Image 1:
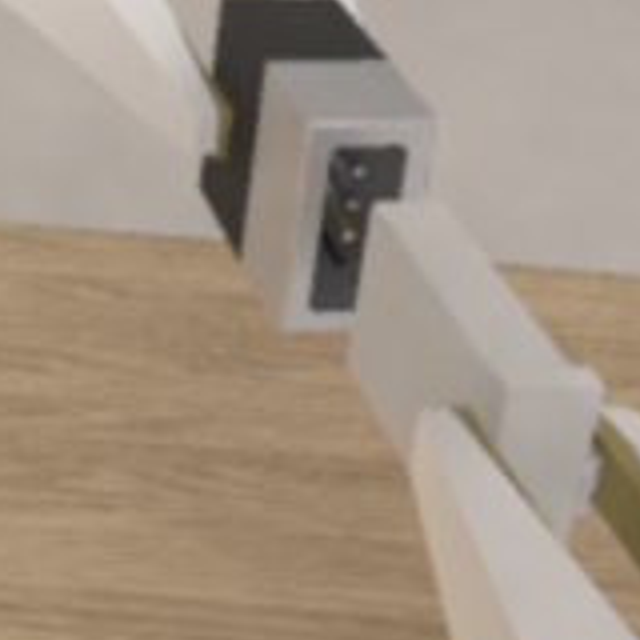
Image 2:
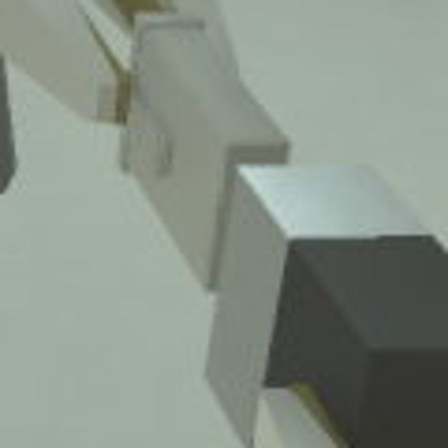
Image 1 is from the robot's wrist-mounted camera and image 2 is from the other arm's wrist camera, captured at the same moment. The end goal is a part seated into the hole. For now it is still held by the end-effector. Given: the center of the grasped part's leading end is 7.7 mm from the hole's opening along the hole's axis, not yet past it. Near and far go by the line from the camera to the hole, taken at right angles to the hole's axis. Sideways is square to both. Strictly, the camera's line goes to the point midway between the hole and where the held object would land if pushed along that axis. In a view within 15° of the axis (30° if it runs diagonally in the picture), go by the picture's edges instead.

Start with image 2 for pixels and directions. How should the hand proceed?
It's lined up and straight, so slide it straight in.

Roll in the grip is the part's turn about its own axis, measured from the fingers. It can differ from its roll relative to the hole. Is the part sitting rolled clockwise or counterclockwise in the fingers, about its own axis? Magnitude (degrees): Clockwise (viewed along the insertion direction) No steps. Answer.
0°

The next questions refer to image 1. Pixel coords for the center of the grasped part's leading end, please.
(393, 284)

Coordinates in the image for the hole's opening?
(357, 230)

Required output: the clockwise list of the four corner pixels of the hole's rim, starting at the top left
(331, 146), (410, 144), (381, 311), (306, 313)

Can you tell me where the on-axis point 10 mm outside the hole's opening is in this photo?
(404, 301)

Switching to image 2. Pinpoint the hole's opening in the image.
(282, 270)

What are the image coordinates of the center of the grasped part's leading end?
(247, 219)

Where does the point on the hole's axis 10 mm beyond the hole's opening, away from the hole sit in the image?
(237, 205)

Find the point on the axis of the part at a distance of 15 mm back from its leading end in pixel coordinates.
(187, 133)

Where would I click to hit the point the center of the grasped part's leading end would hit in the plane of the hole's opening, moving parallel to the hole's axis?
(282, 270)

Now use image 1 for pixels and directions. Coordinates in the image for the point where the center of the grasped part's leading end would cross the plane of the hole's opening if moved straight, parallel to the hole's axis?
(357, 230)

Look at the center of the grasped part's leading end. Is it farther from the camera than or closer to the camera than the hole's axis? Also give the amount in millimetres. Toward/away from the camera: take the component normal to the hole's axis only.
0 mm
